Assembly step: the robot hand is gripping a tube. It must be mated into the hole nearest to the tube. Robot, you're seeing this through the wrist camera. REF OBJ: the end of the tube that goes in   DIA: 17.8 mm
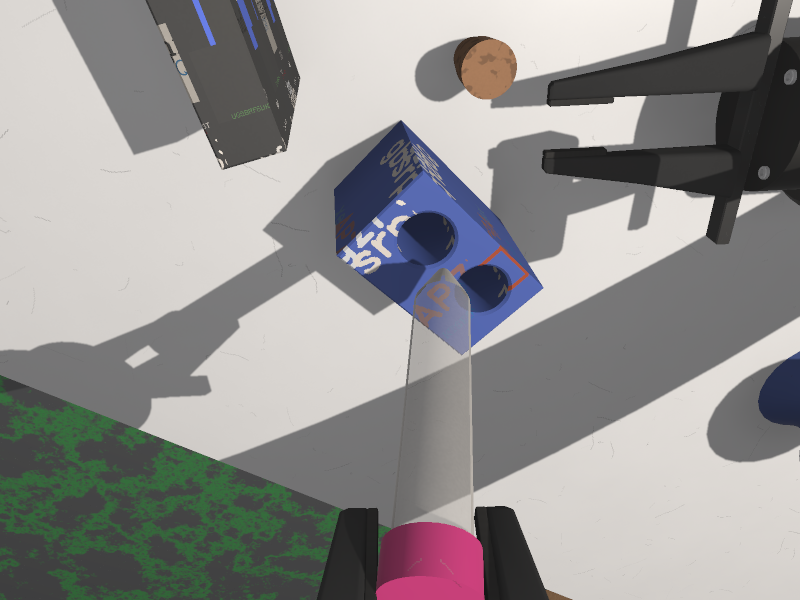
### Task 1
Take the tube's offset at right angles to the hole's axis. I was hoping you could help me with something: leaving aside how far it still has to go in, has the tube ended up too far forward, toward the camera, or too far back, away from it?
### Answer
back

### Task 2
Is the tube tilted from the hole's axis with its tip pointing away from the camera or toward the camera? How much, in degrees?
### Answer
Toward, 3.8 degrees

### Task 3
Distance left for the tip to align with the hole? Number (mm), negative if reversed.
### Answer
+2

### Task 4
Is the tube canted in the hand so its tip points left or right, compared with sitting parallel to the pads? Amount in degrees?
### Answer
Right, 5.7 degrees

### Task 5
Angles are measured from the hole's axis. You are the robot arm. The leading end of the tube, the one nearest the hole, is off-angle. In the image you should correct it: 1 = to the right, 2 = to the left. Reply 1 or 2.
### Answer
2

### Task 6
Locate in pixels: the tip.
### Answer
[443, 273]

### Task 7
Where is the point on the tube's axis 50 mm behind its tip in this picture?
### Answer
[438, 383]

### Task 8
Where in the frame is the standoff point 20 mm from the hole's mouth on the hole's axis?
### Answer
[435, 268]

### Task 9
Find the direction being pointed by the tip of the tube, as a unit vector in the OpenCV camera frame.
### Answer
[0.08, -0.64, 0.77]

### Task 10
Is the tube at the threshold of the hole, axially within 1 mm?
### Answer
No

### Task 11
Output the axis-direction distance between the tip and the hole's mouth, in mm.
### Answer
12 mm

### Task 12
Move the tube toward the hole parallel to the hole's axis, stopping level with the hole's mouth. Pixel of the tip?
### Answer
[437, 257]
